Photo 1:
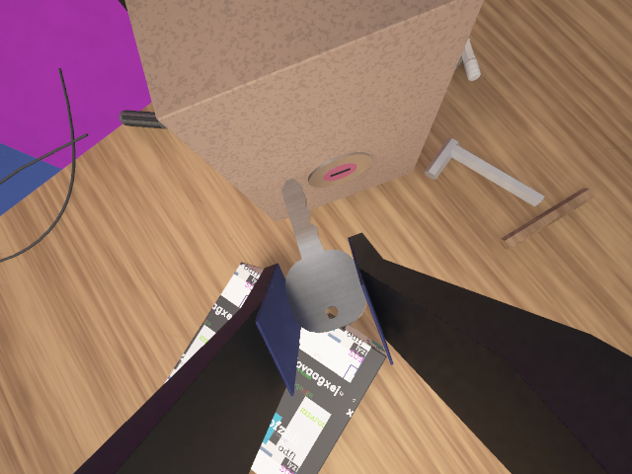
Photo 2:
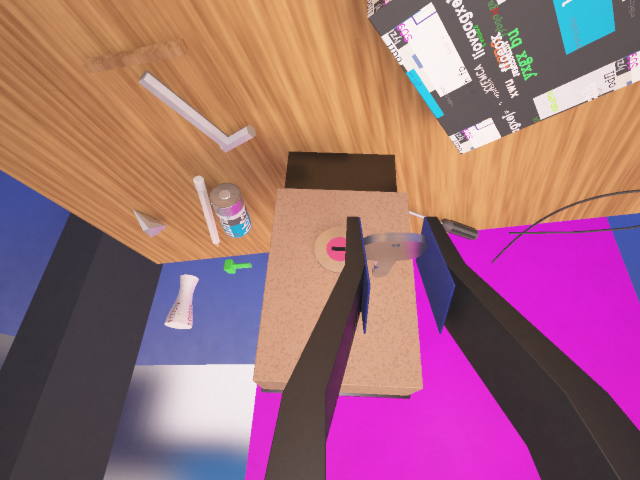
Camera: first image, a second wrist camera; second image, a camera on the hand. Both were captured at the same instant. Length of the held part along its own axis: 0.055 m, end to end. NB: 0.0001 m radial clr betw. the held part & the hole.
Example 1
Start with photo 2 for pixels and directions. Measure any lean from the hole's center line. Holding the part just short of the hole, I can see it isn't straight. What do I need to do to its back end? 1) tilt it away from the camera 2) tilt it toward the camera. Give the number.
1
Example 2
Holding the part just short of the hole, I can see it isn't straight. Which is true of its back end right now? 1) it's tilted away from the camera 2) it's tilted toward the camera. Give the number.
2
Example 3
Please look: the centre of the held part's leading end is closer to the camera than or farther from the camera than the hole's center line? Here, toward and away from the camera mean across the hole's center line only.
closer
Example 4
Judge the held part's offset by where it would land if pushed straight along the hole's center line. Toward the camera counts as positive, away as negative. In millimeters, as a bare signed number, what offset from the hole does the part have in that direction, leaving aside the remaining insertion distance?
11.4
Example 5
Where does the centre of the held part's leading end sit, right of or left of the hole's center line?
right
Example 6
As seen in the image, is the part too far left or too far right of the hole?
Too far right
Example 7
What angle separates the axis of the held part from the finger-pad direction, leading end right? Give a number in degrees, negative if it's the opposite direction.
0
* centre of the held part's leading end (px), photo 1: (290, 180)
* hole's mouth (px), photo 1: (340, 172)
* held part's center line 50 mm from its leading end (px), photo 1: (332, 311)
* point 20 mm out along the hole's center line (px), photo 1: (356, 217)
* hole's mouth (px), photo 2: (339, 248)
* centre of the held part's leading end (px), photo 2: (377, 275)
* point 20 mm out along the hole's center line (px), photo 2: (341, 229)
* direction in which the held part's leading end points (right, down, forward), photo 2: [0.00, 0.33, 0.94]
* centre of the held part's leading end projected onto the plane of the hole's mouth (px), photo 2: (376, 276)
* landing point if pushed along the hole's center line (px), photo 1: (288, 175)
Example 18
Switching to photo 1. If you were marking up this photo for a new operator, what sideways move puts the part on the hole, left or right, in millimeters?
Right, 19.1 mm
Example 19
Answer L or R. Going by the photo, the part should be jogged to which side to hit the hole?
R
